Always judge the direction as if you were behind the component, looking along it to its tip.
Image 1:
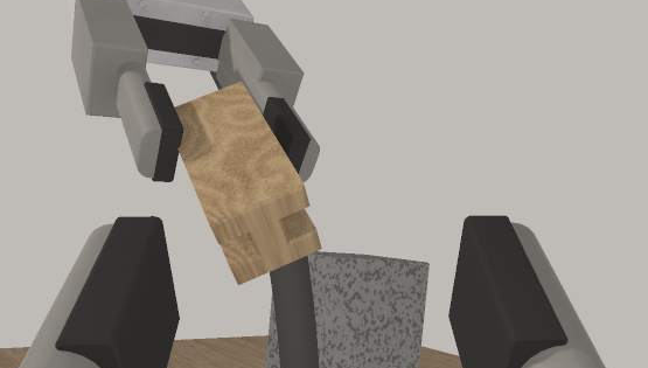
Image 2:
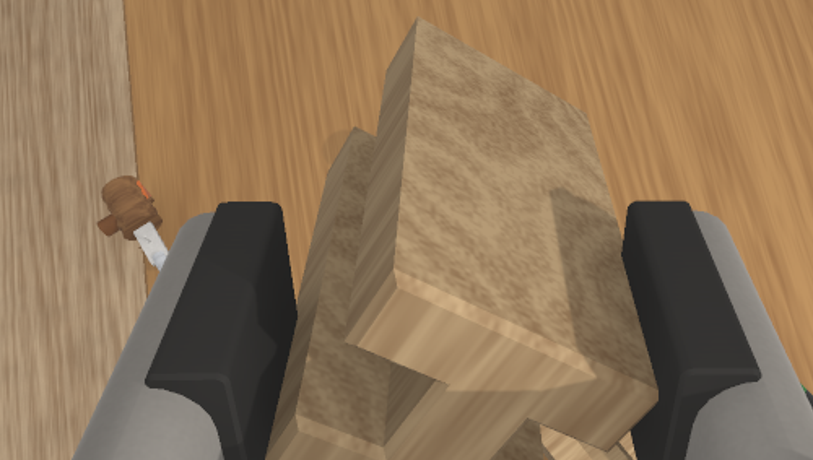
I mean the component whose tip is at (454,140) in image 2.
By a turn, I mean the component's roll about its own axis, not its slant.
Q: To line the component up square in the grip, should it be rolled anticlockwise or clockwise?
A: Anticlockwise

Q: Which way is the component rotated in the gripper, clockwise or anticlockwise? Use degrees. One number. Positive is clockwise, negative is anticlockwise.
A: +31
